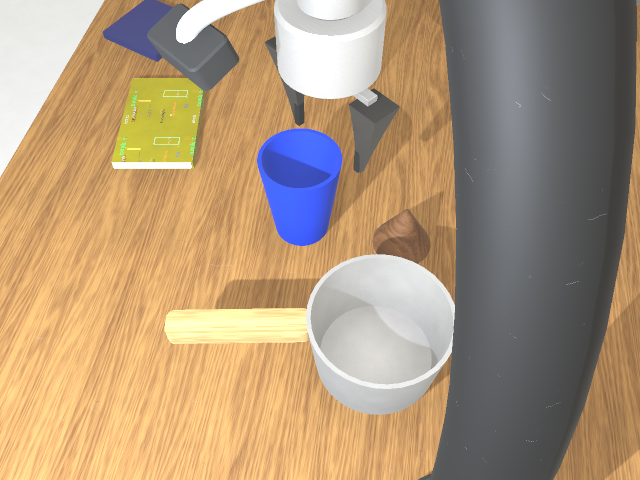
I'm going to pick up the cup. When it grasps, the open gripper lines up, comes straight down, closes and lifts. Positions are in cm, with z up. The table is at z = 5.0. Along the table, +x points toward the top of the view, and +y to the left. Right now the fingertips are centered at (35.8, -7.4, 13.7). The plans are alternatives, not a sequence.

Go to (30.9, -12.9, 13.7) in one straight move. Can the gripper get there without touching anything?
No.

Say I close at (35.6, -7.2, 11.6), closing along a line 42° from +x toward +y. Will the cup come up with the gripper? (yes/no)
no

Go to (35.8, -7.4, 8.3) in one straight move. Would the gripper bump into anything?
No

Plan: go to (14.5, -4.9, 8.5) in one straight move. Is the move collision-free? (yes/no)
no
